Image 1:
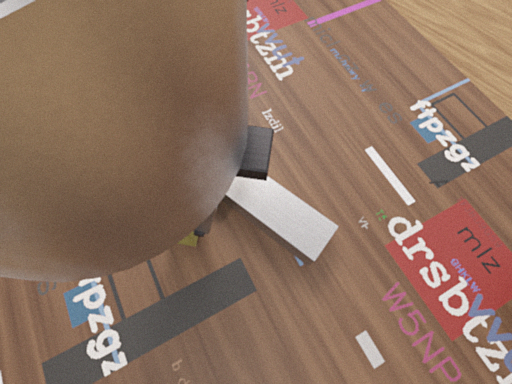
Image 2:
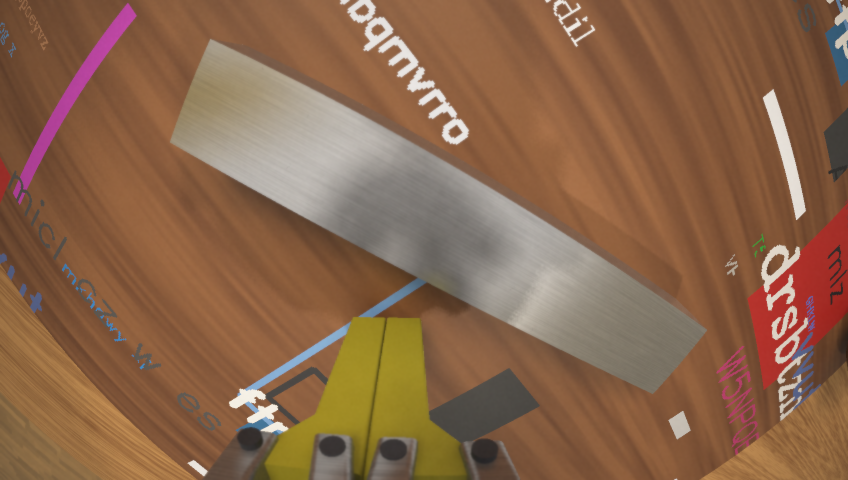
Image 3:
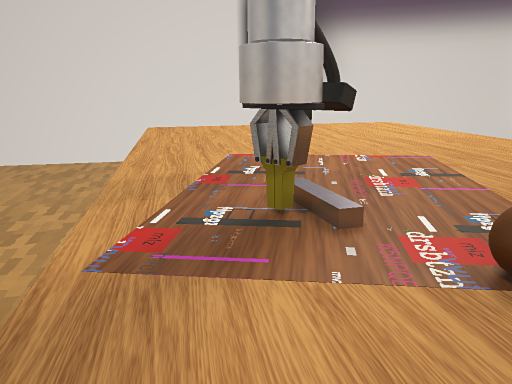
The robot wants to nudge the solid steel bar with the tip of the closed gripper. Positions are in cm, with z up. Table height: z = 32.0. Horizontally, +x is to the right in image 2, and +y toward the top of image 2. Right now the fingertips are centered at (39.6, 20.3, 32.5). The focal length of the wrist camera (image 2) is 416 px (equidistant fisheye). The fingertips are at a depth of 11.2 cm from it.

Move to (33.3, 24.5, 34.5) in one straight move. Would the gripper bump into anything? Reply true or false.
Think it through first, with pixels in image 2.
Path of the gripper's tip: (387, 347) to (110, 227)
Height above the table: 0.5 cm to 2.5 cm
Nothing is in the way.
Answer: false
